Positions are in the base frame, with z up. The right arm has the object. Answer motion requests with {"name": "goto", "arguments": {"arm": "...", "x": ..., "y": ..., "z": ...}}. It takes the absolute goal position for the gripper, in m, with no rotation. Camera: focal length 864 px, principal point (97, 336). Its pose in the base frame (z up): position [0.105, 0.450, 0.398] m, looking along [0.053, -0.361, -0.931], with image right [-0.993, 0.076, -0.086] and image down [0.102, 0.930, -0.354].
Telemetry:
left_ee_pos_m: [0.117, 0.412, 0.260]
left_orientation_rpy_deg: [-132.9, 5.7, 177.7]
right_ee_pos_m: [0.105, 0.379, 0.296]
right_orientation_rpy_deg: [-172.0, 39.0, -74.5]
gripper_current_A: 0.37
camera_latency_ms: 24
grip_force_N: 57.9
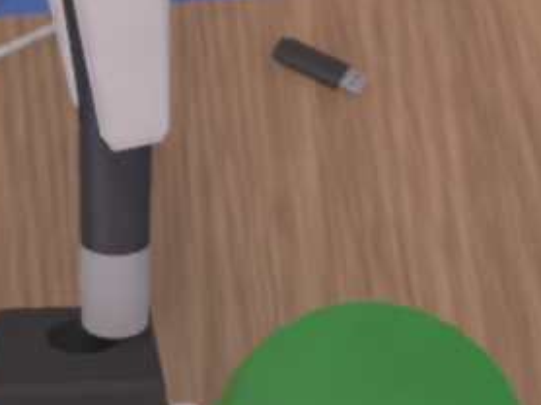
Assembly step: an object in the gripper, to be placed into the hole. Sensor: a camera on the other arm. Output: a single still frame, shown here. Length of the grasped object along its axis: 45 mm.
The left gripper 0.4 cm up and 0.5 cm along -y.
{"name": "goto", "arguments": {"arm": "left", "x": 0.117, "y": 0.407, "z": 0.264}}
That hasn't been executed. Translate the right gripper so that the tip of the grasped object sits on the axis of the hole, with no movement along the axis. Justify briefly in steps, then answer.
Now at [0.105, 0.379, 0.296]
Move by [0.005, 0.000, 0.001]
x: 0.105 + 0.005 = 0.110
y: 0.379 + 0.000 = 0.379
z: 0.296 + 0.001 = 0.297
Final answer: {"name": "goto", "arguments": {"arm": "right", "x": 0.110, "y": 0.379, "z": 0.297}}
